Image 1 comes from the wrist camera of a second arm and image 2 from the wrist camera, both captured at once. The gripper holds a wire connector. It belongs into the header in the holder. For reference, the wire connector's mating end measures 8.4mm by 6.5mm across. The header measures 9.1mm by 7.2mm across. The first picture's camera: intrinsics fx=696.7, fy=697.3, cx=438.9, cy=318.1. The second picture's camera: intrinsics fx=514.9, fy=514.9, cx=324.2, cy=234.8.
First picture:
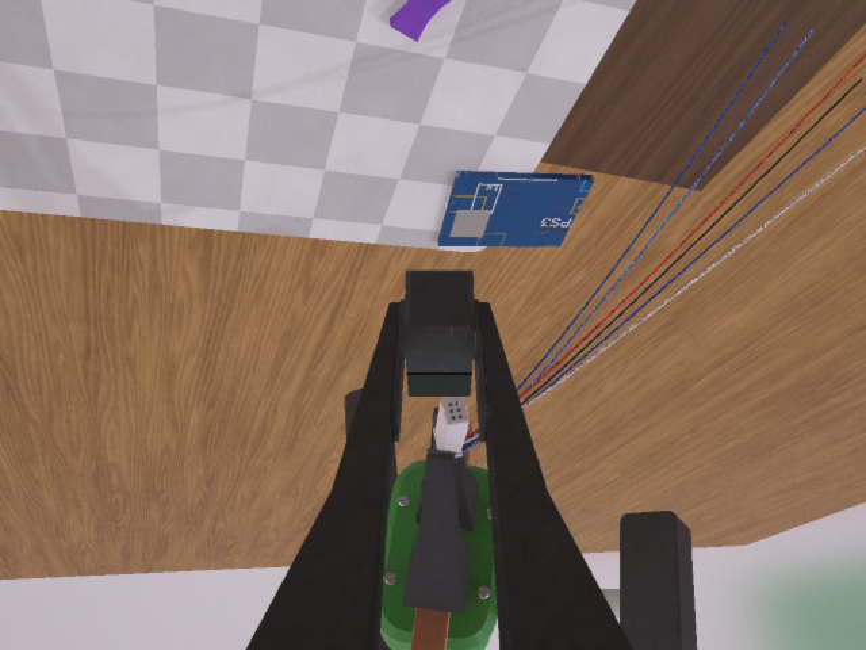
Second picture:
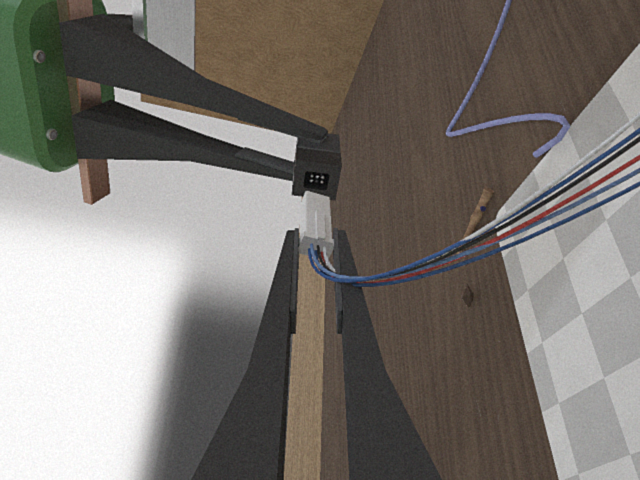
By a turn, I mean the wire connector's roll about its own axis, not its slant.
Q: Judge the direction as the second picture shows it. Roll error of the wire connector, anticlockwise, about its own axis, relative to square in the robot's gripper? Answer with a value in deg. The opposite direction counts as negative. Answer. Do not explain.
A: -20
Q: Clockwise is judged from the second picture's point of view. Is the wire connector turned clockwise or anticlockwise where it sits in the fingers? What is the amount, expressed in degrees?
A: Clockwise, 20°
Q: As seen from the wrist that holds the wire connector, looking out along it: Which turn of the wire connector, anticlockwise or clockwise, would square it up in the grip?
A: Anticlockwise
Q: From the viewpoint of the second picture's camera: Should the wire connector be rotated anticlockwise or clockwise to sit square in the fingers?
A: Anticlockwise
